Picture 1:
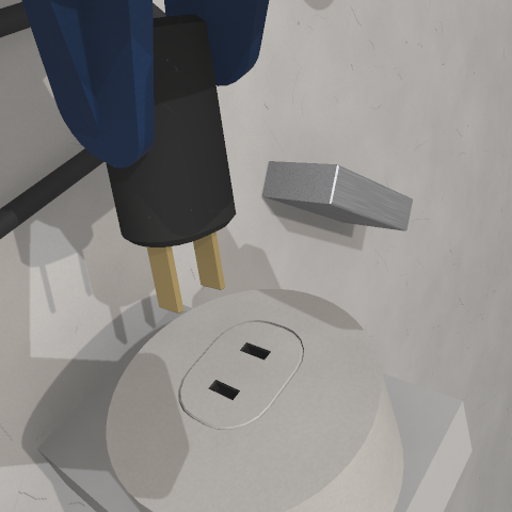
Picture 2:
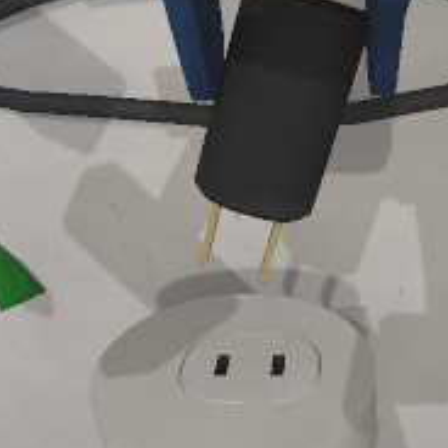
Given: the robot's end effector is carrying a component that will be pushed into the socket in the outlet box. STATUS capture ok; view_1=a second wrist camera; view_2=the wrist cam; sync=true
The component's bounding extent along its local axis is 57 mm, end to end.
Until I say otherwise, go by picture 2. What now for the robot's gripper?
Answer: Swing the component's tail end 18.8 deg left, pivoting on its tip. Move the component 1.4 mm right and 2.4 mm to the near side. Then slide it straight in.
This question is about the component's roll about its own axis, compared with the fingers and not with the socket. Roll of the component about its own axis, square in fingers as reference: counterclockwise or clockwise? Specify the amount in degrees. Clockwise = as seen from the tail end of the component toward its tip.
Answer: 0.4 deg counterclockwise
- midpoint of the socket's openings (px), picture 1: (239, 369)
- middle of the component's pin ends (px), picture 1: (193, 298)
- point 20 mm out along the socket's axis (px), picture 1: (211, 309)
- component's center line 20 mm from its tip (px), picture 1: (176, 210)
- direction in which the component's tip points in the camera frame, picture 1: [0.18, 0.95, 0.26]
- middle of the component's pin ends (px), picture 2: (233, 267)
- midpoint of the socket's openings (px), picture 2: (249, 365)
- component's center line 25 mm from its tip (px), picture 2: (264, 155)
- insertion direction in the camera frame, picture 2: [0.04, 0.92, 0.38]
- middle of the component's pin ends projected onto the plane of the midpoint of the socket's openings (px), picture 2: (243, 359)
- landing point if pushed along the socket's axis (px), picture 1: (229, 372)
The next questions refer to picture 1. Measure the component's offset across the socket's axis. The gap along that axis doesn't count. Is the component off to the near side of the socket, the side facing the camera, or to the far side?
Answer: far
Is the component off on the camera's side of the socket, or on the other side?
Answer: the other side
